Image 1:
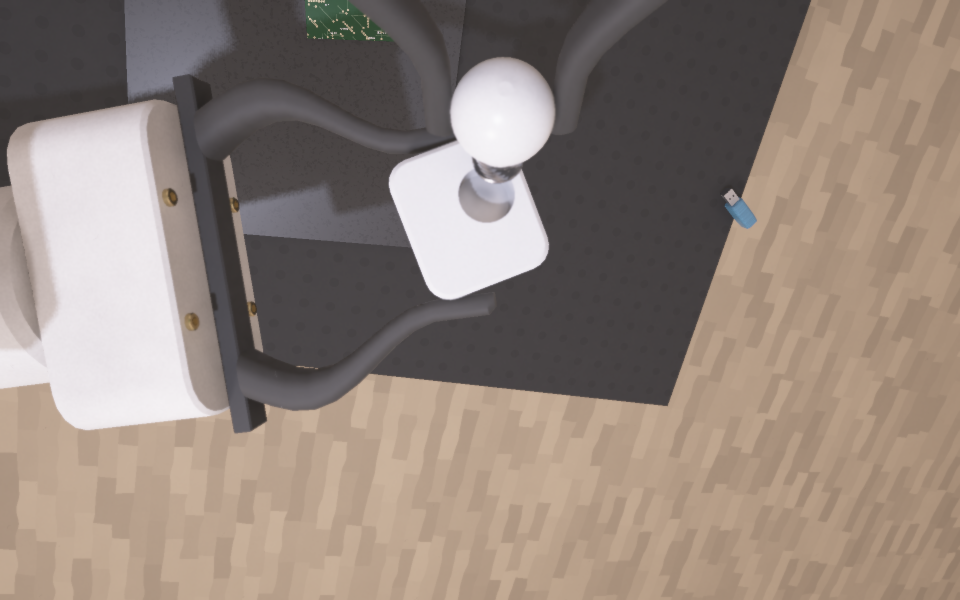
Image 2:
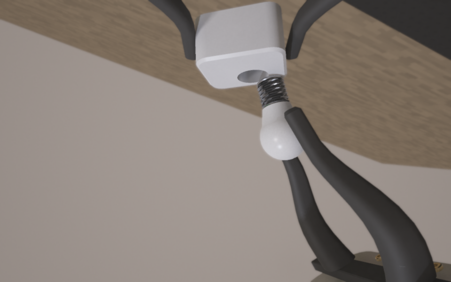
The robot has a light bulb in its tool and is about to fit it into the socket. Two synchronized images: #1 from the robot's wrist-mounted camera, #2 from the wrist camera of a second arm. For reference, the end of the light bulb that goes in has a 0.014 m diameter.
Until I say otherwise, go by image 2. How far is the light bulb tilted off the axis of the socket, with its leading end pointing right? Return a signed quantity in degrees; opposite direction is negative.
-9
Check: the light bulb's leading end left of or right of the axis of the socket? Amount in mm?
8 mm right
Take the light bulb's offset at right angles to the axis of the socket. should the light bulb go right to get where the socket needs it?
no
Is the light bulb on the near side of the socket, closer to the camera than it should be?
No
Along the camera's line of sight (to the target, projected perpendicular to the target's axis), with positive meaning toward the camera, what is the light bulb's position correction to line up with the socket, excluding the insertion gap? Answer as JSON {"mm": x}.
{"mm": 5}
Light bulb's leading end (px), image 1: (497, 159)
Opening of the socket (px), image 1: (486, 194)
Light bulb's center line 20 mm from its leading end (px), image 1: (500, 128)
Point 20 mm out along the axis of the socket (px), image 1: (493, 181)
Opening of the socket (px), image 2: (252, 76)
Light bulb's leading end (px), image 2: (269, 81)
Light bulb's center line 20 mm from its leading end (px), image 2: (279, 119)
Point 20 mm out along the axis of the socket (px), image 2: (255, 116)
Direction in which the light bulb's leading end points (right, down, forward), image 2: [-0.20, -0.95, 0.24]
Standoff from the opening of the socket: 1 mm
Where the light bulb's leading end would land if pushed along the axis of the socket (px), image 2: (269, 79)
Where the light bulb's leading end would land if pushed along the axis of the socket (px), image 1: (496, 160)
